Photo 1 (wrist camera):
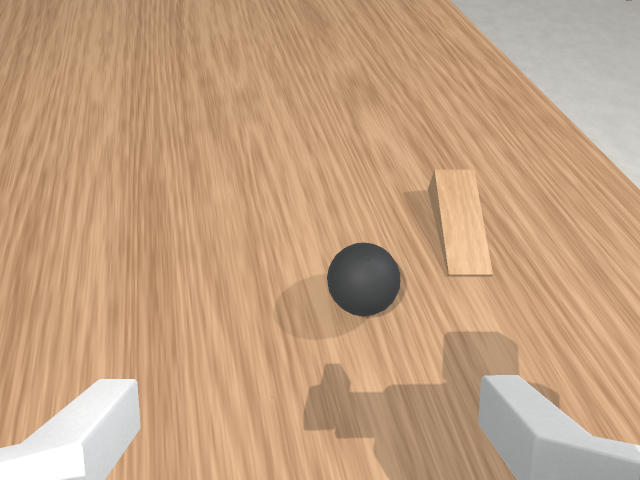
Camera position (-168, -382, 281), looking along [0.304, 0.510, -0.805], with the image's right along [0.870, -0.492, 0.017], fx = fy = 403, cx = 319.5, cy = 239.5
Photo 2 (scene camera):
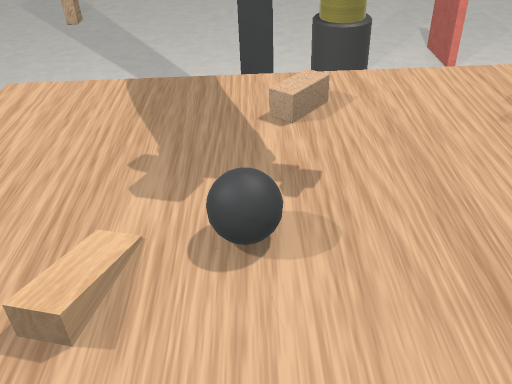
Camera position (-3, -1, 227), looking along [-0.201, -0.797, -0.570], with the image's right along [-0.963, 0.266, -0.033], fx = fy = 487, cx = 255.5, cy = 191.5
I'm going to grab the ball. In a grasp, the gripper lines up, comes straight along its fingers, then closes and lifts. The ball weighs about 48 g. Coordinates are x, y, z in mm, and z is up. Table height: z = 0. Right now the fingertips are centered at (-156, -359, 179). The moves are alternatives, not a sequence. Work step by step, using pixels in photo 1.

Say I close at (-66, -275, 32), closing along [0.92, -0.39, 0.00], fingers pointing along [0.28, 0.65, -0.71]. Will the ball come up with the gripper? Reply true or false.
Open fingertips: (307, 290) and (422, 280)
Their height above the table: 32 mm
Way in: clear.
The fingers overlap it by 16 mm from their tips.
Width at the pads: 48 mm
Once gripped, the pads press on it about 25° from head-on.
Weight: about 48 g
Center of mass: (363, 279)
The pads can hold that.
Answer: true

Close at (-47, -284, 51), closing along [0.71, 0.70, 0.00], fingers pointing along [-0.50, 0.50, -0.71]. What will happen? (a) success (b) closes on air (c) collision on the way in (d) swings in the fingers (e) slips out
Open fingertips: (387, 324) and (407, 223)
Their height above the table: 51 mm
Way in: clear.
Between the pads: nothing. They close 6 mm short of it.
Answer: b

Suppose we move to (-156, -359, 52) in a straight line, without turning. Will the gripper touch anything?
Path of the gripper's tip: (311, 403) to (311, 471)
Height above the table: 179 mm to 52 mm
Nothing is in the way.
Answer: No

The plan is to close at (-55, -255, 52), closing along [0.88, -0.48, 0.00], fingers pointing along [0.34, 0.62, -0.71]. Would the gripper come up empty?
Open fingertips: (306, 242) and (424, 242)
Their height above the table: 52 mm
Way in: clear.
The fingers overlap it by 7 mm from their tips.
They meet a corner or a slope.
That's too steep for friction to hold.
Answer: Yes
